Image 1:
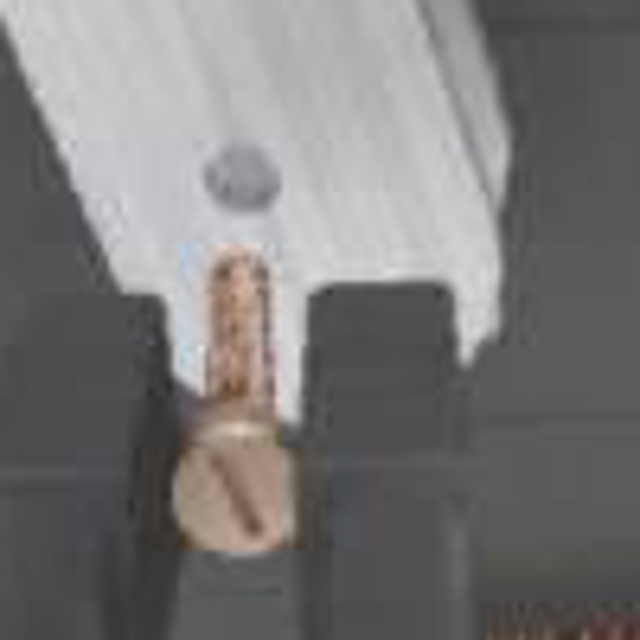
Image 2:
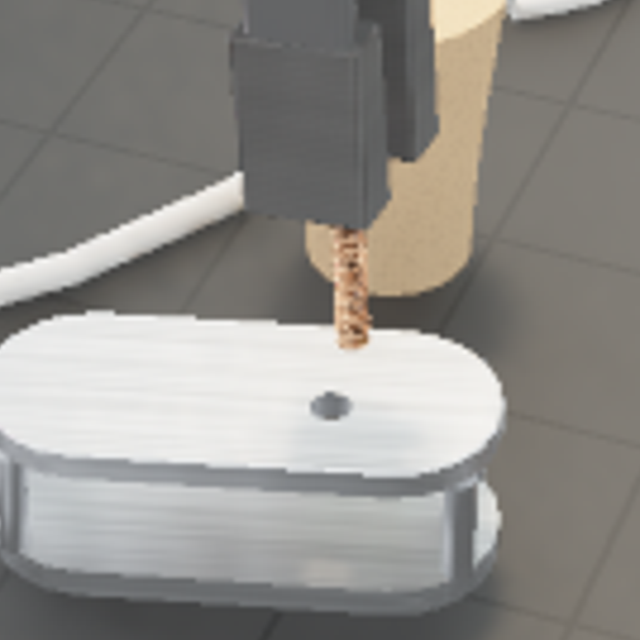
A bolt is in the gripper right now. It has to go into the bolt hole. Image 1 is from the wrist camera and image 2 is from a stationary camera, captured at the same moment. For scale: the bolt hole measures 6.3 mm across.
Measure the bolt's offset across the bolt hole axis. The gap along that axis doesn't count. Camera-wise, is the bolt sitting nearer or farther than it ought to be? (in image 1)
farther
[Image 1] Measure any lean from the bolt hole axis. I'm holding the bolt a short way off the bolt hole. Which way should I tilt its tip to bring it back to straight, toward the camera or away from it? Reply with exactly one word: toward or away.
toward
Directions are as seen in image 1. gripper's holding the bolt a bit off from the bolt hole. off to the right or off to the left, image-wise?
to the right
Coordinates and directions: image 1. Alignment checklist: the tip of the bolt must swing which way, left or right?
right
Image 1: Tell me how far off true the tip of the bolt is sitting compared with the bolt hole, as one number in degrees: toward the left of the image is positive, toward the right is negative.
6°
